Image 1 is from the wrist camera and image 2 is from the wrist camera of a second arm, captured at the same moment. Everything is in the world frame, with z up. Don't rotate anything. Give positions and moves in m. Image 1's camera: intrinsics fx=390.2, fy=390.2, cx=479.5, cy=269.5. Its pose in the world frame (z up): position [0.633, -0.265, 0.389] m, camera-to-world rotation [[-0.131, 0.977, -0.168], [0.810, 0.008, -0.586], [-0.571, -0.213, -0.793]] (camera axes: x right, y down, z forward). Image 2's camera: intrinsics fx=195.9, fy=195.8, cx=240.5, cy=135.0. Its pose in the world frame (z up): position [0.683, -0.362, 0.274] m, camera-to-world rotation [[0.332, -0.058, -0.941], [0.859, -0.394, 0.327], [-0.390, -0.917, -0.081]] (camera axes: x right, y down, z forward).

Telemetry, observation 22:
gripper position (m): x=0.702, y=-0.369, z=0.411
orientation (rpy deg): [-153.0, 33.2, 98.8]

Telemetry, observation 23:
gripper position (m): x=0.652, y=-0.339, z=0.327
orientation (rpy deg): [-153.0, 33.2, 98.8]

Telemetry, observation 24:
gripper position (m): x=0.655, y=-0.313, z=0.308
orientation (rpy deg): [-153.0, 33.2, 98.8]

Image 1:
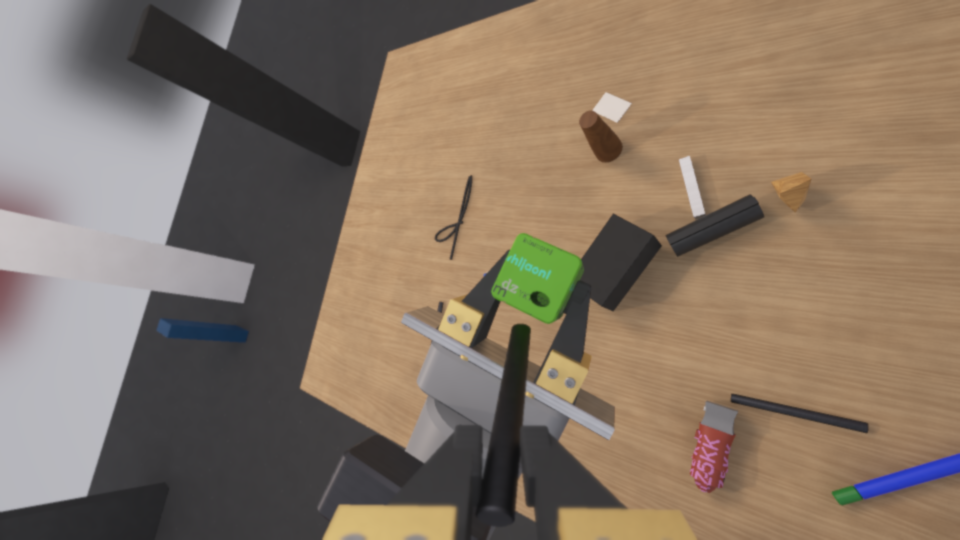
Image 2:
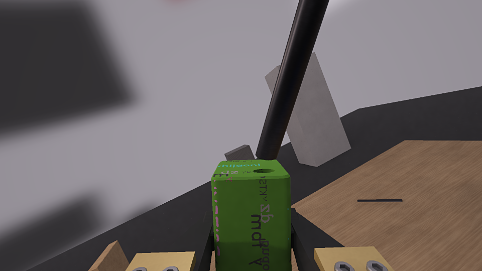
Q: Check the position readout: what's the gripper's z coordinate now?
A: 0.308
